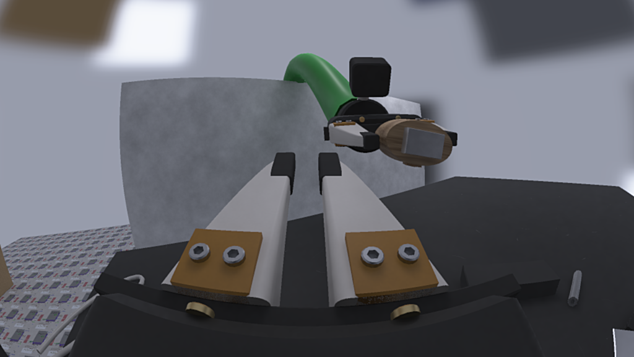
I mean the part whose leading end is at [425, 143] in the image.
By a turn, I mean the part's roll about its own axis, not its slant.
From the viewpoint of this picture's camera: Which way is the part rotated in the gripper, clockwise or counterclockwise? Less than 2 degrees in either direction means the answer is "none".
Clockwise
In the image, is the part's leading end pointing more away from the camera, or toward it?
Toward
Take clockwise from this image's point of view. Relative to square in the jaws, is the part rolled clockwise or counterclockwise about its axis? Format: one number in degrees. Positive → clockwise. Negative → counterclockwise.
11.0
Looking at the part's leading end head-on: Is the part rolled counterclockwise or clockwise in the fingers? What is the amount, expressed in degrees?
Clockwise, 11.0 degrees
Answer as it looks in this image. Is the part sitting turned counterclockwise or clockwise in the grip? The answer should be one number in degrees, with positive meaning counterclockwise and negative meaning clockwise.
-11.0
